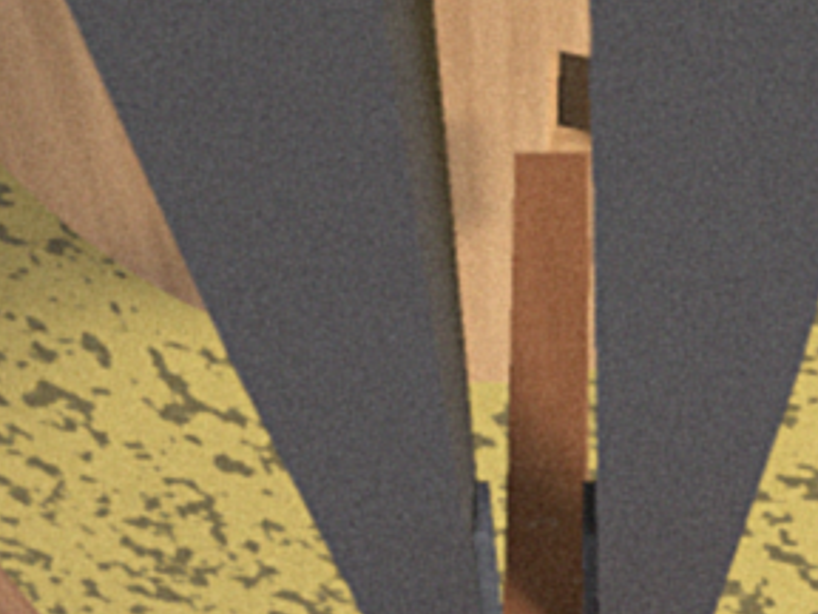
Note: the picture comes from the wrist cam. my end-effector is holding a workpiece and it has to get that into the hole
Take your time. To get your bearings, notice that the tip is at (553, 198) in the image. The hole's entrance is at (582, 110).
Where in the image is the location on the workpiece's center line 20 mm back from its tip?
(551, 371)

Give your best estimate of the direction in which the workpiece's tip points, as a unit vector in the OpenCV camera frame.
[0.00, -0.91, 0.42]

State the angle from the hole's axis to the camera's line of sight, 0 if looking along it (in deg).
48.1

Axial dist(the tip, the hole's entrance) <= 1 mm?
No

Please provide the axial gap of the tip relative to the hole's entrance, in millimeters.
11.5

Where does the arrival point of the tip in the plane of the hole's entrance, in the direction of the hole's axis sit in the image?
(582, 110)

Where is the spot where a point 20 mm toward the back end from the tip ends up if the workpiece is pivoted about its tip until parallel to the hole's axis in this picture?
(500, 362)

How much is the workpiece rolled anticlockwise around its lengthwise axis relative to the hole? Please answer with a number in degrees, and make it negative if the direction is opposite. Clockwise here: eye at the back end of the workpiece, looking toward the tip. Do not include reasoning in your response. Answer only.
2.2

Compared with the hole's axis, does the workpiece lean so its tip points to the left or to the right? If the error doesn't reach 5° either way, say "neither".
Left

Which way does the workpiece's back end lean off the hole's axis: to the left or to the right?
Right
